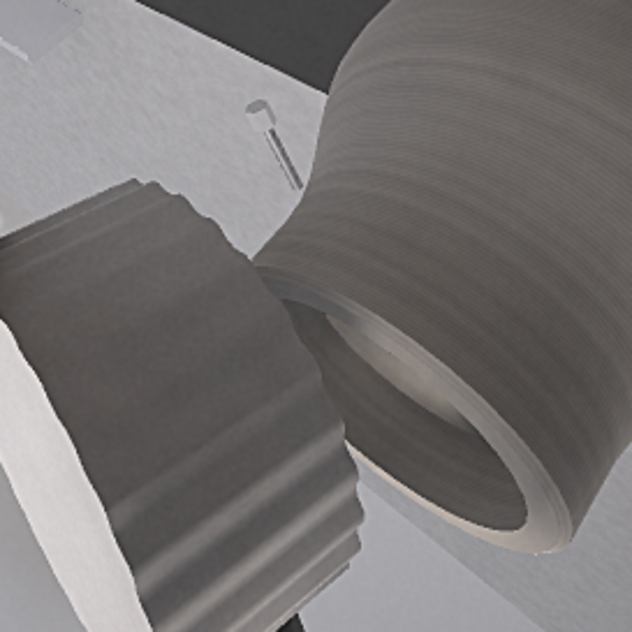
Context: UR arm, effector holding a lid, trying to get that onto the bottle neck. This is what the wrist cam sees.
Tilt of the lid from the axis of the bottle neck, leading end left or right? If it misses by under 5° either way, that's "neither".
right
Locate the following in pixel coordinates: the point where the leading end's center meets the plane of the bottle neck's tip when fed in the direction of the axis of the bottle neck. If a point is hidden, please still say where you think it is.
(254, 315)
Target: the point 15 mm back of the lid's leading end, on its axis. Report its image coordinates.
(110, 429)
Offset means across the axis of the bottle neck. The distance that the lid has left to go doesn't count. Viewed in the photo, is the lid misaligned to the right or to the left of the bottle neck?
Left
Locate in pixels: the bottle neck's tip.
(373, 411)
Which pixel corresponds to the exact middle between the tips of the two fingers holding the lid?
(121, 392)
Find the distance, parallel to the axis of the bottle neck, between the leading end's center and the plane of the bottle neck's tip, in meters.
0.010 m
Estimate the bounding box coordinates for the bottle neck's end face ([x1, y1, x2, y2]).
[234, 277, 557, 552]
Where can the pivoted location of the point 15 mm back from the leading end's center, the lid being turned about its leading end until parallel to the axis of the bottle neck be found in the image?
(128, 459)
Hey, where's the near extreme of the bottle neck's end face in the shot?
(432, 370)
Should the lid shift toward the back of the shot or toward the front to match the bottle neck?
Toward the front
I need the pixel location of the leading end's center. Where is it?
(207, 369)
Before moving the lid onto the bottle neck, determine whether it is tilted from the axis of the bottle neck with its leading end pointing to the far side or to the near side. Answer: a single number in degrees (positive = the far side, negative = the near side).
12
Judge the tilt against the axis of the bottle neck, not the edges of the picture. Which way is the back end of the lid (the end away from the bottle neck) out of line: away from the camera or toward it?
Toward it
